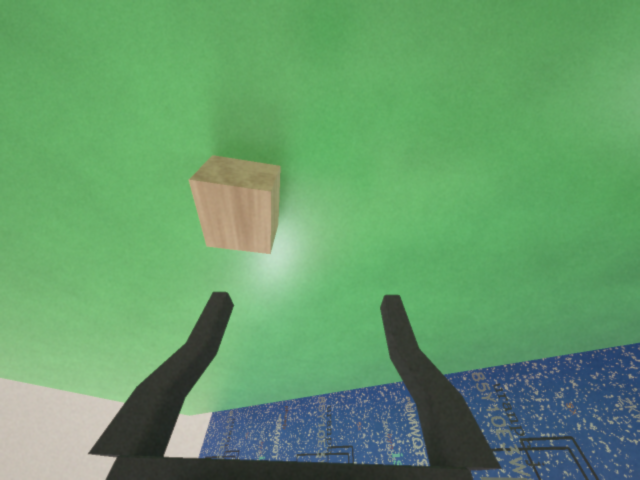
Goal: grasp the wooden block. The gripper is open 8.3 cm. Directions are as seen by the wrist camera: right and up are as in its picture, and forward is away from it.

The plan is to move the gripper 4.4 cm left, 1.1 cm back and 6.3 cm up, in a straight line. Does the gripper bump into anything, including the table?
No
